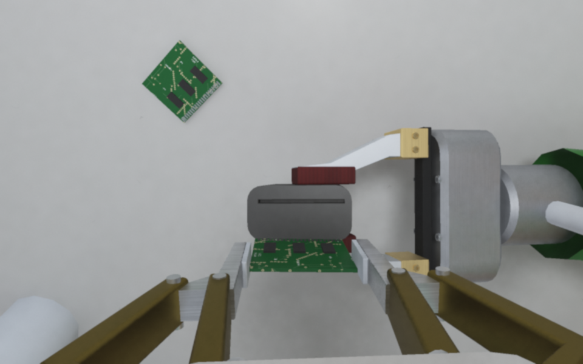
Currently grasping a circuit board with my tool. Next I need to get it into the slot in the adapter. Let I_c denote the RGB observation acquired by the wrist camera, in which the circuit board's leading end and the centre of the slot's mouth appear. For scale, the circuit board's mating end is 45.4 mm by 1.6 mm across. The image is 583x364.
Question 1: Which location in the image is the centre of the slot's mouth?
[300, 201]
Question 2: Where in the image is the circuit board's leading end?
[298, 240]
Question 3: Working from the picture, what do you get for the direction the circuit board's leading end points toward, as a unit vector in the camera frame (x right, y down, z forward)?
[-0.03, -0.15, 0.99]
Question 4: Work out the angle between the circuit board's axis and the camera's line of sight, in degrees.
17.4 degrees
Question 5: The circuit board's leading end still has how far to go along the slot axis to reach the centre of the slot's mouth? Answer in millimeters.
Unclear from nearly end-on: roughly 0 to 7 mm. A side view would help.
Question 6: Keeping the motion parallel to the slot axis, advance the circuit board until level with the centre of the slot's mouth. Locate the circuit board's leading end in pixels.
[299, 239]
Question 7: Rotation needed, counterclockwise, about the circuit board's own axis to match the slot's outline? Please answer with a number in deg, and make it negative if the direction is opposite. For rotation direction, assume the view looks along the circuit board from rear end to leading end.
+2.0
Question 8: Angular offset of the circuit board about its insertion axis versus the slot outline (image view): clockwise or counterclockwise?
clockwise
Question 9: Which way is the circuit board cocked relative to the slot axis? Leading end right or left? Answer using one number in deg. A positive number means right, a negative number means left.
-7.4
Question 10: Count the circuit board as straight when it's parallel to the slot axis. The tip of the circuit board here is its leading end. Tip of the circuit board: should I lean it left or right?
Right.
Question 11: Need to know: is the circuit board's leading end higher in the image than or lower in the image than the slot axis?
Lower
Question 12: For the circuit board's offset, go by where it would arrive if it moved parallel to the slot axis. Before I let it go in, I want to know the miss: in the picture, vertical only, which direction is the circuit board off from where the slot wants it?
Down
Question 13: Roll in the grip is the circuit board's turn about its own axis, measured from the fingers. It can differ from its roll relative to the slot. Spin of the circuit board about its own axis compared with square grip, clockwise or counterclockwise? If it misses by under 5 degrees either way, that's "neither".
neither
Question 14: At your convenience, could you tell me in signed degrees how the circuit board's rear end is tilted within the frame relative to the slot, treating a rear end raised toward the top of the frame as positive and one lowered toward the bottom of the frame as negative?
-8.0°
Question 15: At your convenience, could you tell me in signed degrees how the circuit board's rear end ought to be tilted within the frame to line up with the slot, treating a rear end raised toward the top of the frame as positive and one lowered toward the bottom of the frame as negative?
+8.0°
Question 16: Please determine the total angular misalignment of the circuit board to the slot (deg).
10.9 degrees
